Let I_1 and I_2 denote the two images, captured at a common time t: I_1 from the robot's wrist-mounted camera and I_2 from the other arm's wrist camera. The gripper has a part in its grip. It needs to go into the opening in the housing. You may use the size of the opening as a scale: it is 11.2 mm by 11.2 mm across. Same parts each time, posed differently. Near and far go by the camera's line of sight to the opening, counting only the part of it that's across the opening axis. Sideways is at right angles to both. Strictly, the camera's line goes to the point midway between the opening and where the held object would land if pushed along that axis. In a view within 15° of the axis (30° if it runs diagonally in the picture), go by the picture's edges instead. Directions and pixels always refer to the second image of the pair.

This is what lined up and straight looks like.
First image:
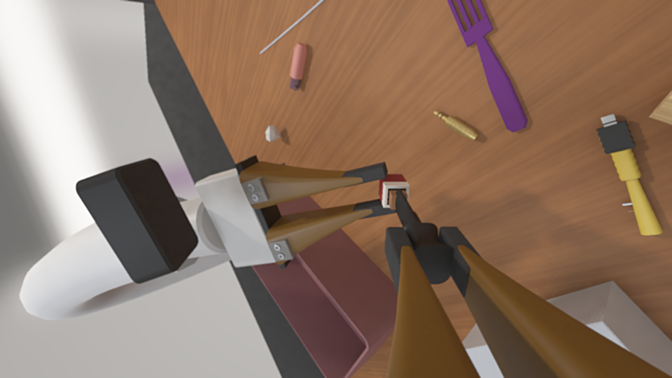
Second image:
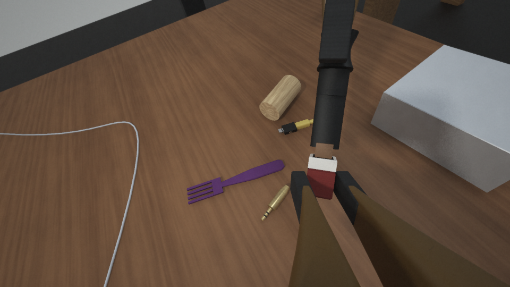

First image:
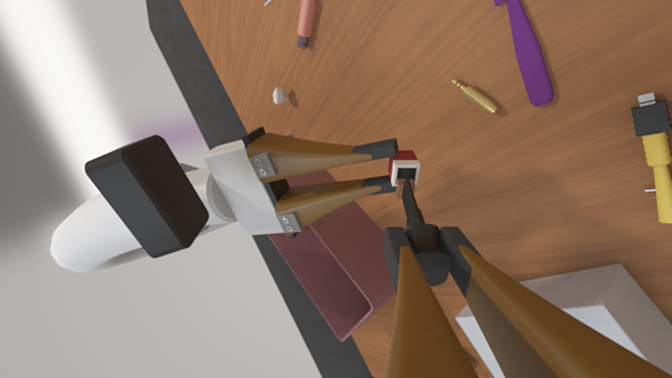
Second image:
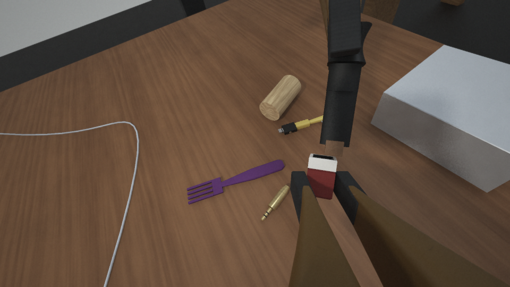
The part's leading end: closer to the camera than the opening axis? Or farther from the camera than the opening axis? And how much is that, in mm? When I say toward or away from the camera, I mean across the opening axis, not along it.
0.8 mm closer

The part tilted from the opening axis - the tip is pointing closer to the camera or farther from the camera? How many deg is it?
2.0° farther

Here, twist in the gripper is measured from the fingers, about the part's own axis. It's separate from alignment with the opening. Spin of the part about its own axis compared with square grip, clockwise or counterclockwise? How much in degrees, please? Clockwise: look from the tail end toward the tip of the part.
0.2° counterclockwise

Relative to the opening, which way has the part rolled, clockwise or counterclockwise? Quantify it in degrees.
0.0°

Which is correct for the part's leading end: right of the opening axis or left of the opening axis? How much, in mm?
5.4 mm right

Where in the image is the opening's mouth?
(322, 156)

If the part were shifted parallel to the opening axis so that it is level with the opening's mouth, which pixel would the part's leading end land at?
(332, 158)

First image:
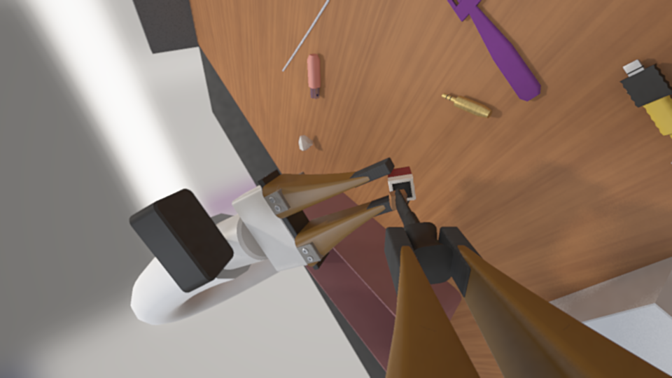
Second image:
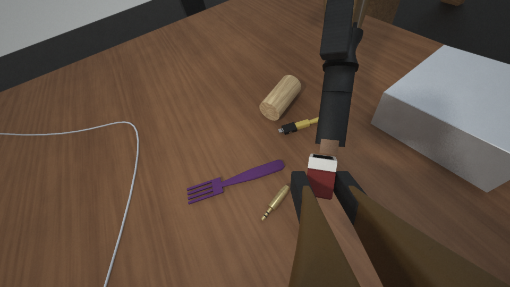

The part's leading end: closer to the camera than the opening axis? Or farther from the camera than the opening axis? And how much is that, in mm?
4.1 mm closer

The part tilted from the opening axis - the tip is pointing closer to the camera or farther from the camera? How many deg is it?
8.4° closer

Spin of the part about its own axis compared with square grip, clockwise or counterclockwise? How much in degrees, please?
8.4° counterclockwise

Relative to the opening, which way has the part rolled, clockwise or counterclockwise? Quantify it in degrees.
4.1° clockwise

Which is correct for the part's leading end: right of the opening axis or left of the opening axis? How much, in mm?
2.9 mm right

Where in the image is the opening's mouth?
(322, 156)

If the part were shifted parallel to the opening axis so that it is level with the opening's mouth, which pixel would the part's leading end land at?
(327, 158)
